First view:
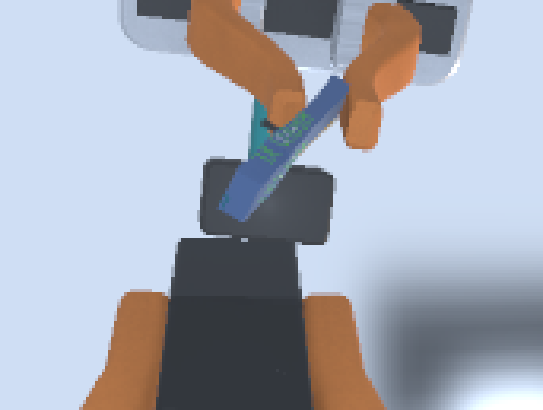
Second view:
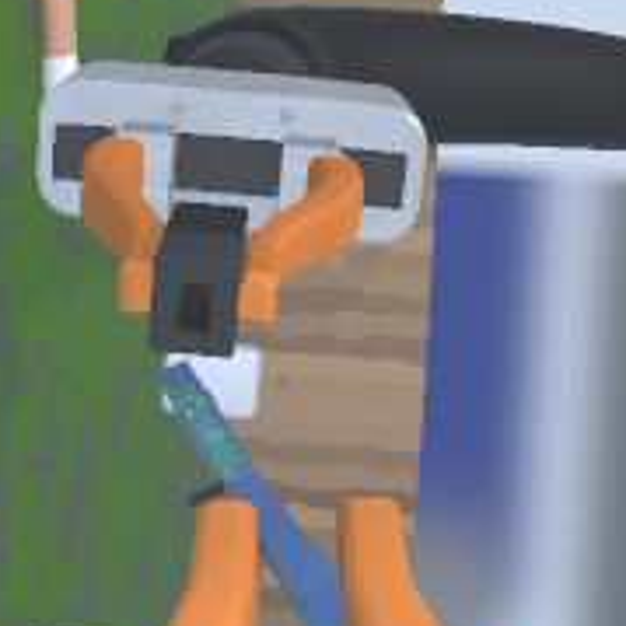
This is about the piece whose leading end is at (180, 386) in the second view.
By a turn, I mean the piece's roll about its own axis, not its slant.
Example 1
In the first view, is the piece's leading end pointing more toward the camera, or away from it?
Toward
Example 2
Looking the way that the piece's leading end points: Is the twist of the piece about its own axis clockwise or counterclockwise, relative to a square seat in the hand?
Counterclockwise
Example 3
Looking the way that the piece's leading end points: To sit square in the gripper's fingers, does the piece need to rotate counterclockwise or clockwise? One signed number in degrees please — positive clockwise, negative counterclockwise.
17.7
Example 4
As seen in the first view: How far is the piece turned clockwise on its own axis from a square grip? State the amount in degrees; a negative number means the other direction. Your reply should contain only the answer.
17.7
